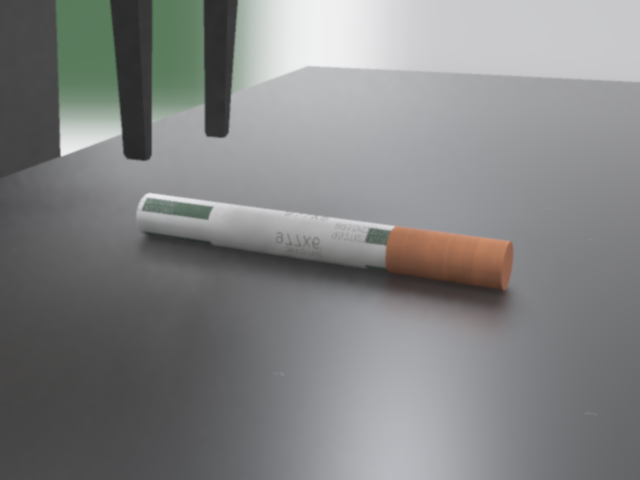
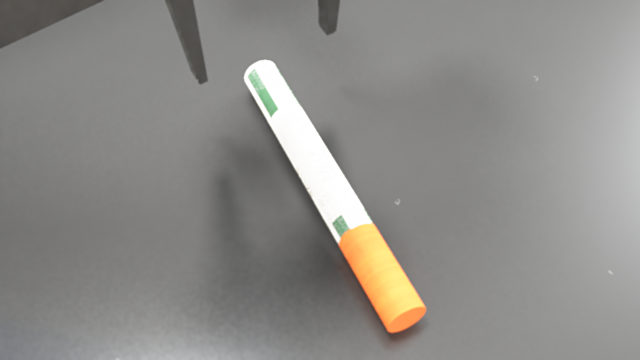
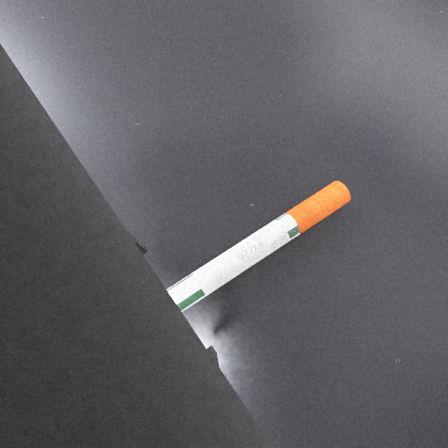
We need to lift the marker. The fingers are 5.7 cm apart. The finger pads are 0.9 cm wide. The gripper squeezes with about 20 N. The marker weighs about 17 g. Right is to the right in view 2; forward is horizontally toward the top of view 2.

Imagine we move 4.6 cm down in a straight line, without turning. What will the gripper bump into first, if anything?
The table
